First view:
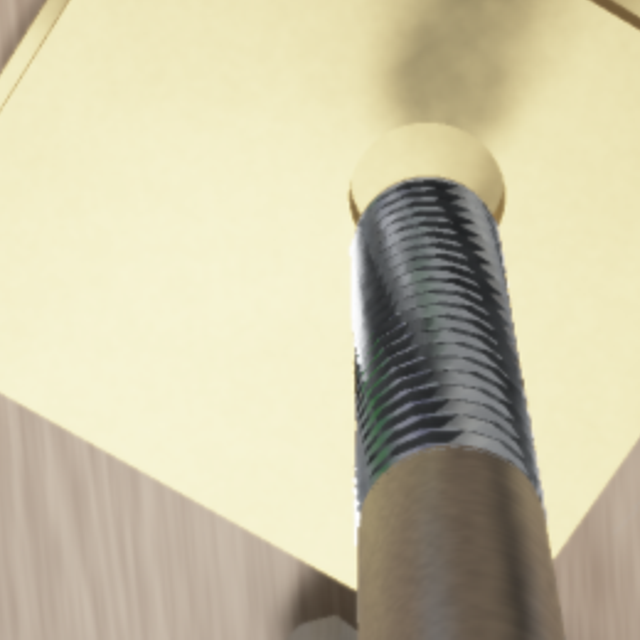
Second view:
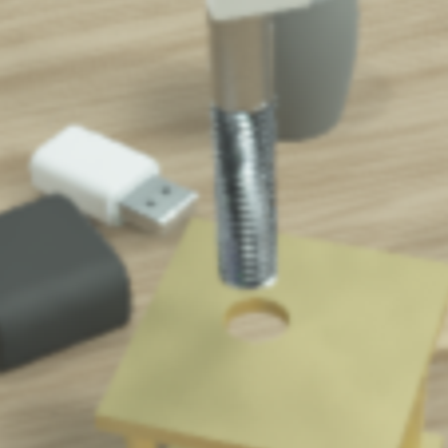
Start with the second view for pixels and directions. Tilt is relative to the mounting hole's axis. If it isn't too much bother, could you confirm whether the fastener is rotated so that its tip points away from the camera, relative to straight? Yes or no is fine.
No
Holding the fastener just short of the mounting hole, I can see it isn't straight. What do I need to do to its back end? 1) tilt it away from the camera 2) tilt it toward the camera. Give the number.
2
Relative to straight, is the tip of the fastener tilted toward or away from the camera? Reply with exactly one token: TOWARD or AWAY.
TOWARD
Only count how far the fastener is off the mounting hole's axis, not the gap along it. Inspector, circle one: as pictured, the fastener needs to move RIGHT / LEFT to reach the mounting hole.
Right
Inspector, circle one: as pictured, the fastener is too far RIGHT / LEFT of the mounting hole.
Left
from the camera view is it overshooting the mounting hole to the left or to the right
to the left
